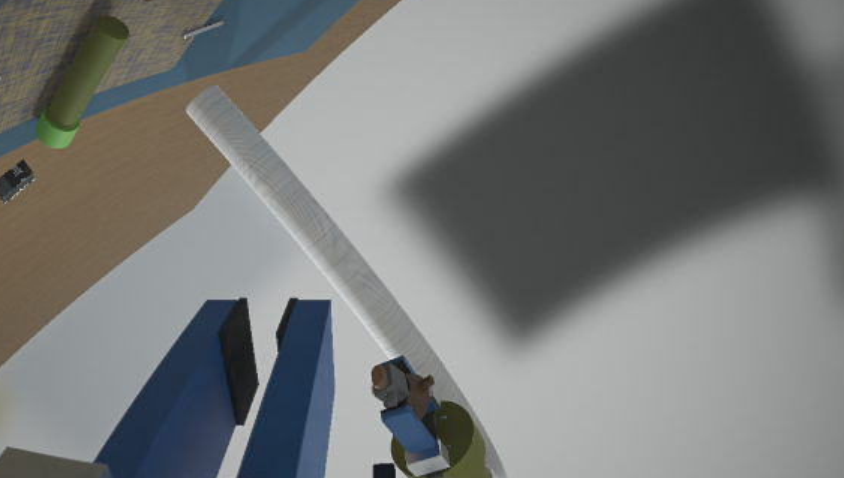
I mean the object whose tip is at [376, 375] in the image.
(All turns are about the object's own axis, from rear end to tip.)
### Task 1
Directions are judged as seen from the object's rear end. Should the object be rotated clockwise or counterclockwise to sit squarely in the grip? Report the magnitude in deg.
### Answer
counterclockwise, 5°
